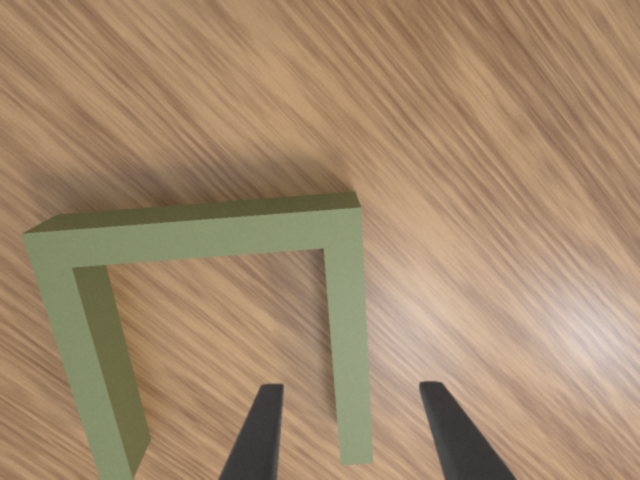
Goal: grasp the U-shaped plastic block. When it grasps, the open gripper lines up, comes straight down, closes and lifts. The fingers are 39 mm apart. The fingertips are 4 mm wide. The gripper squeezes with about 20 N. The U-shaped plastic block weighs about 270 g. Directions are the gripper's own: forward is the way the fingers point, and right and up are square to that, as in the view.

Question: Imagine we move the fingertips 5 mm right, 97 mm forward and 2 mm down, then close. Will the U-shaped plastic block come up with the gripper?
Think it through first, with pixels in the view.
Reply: Open fingertips: (307, 262) and (386, 261)
Their height above the table: 40 mm
Way in: clear.
Between the pads: nothing. They close 7 mm short of it.
Answer: No.

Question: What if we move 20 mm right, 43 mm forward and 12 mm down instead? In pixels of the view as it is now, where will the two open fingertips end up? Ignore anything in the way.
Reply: (344, 340) and (445, 339)
